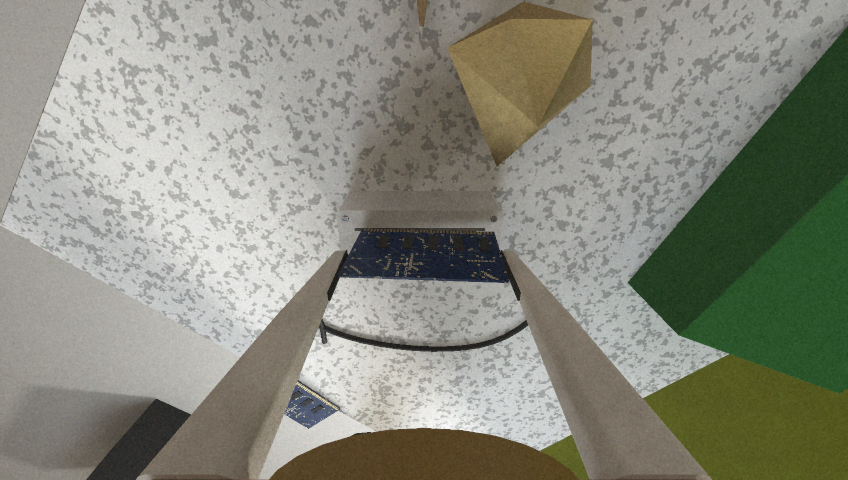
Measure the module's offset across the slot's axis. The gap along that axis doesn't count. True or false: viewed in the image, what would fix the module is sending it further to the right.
False
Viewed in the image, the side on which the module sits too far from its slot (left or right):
Right
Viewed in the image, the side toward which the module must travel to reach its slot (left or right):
Left
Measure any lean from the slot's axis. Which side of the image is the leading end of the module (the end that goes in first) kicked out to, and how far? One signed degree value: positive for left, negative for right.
-3°
